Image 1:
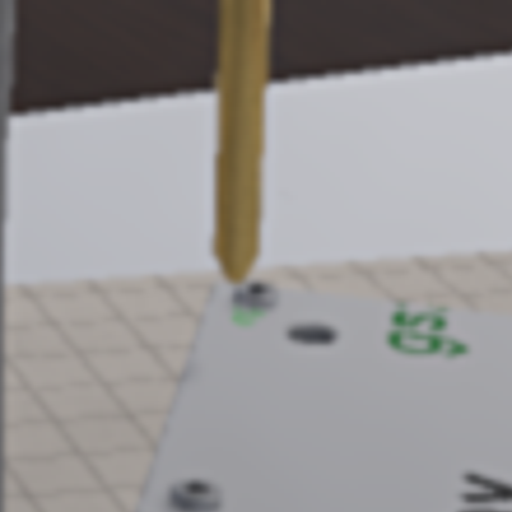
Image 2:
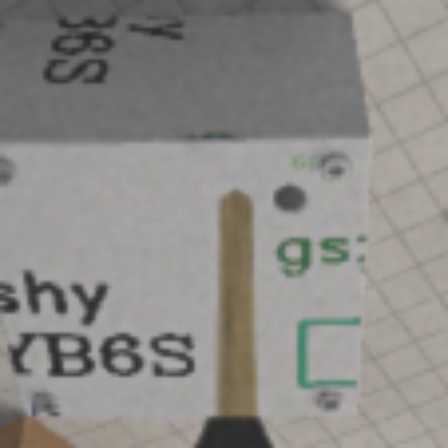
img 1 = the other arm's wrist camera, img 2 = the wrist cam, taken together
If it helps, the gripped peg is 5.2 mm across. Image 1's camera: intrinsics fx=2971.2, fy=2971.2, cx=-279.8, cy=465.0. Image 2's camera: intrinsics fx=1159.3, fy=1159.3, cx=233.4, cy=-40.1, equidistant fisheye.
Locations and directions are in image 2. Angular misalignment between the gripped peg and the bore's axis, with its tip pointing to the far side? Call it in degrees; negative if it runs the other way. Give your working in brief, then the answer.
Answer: If it were straight, the gripped peg would be seen about 38° from end-on
It's seen about 34° from end-on
Its back end leans 38 - 34 = 4° to the near side, so its tip points to the far side
So: 4
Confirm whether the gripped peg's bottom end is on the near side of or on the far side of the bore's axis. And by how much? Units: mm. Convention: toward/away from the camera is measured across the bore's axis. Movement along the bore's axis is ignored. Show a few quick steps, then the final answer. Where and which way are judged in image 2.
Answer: Image 2: tip at (235, 194), bore at (289, 199)
Image 1: tip at (235, 280), bore at (310, 333)
Let g be the gap along the axis, d the offset away from image 2's camera, and s the offset to the right in image 2
s ≈ -8.5 mm
In image 2 it looks -1.2 mm out along the axis: 0.62 g + 0.78 d + 0.03 s = -1.2
In image 1 it looks 4.9 mm out along the axis: 0.92 g - 0.02 d + 0.38 s = 4.9
Solving: g = 8.7 mm, d = -8.1 mm
So: 8.1 mm to the near side
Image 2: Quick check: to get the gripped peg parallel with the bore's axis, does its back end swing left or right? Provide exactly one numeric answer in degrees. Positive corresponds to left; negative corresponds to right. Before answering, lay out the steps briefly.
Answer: Tip at (235, 194)
30 mm back along its center line: (236, 320)
If it were straight, that would be at (234, 331)
The difference has a component of 2.5 px right
At about 7.54 px/mm, that's 2.5 / 7.54 = 0.3 mm
Its back end leans asin(0.3 / 30) = 1° that way, so its tip points left
So: 1
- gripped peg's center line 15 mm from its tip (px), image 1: (239, 148)
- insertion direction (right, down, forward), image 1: [-0.02, 0.90, 0.43]
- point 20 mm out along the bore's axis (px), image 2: (293, 281)
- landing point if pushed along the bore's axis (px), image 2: (236, 161)
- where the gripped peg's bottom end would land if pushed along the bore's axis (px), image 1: (228, 353)
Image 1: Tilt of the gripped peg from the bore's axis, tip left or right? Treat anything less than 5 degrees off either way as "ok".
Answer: ok
